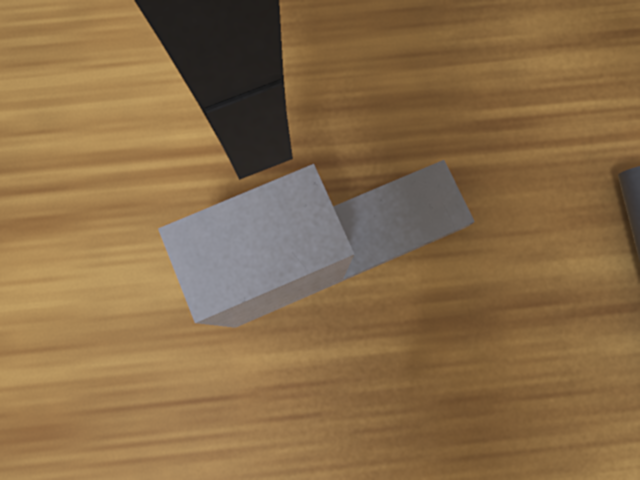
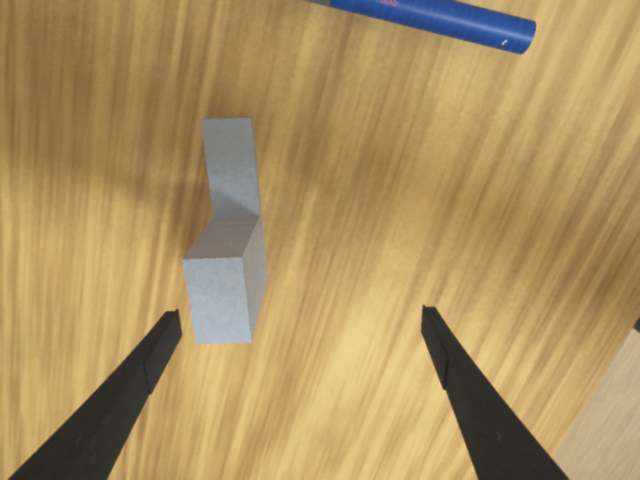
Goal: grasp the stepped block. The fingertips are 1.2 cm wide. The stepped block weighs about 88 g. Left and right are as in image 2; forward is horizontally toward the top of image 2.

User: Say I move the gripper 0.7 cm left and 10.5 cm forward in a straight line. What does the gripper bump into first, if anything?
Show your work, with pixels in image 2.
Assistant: Path of the gripper's tip: [300, 320] to [273, 20]
Height above the table: 10.2 cm to 10.2 cm
Nothing is in the way.
Answer: Nothing
